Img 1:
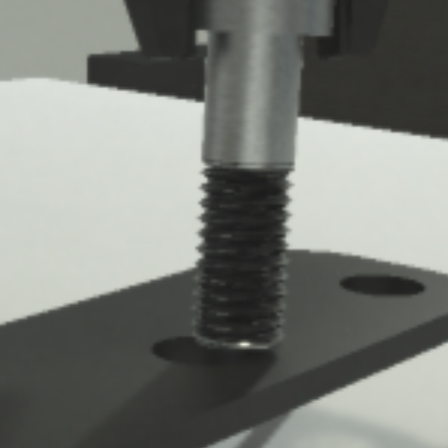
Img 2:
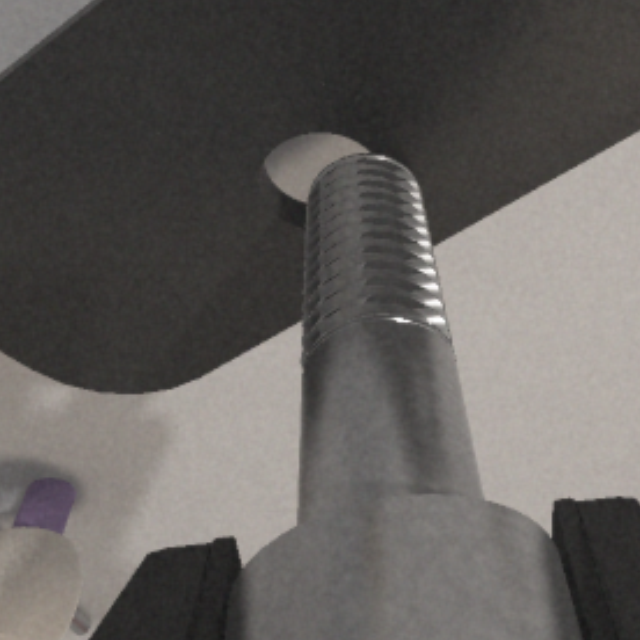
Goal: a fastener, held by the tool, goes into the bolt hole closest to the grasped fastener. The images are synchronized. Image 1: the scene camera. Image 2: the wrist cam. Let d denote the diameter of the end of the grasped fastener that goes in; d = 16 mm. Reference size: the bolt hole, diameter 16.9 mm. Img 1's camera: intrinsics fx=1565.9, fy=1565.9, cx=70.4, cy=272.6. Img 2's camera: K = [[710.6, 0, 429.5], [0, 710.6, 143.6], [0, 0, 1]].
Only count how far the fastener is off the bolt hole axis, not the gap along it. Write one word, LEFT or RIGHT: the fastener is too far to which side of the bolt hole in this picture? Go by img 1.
RIGHT
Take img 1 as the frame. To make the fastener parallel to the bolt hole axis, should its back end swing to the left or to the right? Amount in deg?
1 degree left
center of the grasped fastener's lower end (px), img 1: [236, 341]
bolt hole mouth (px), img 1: [200, 350]
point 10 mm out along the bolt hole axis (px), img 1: [202, 293]
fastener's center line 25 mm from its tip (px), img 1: [245, 194]
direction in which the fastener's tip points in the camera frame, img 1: [-0.04, 0.98, 0.18]
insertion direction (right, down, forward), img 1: [-0.01, 0.97, 0.25]
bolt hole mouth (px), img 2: [321, 184]
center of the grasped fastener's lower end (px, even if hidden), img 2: [364, 199]
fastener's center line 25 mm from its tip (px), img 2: [376, 332]
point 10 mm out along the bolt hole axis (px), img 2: [318, 232]
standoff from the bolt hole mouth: 1.8 mm
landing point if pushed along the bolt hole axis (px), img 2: [364, 191]
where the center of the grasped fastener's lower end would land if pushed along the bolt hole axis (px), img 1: [236, 351]
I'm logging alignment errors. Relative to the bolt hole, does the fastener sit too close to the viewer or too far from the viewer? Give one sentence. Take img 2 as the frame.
It sits too far from the viewer.
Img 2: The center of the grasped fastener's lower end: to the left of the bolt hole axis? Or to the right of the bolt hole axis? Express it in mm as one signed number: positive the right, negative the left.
5.9
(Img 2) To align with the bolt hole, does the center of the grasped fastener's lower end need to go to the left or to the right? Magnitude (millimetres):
5.9 mm left
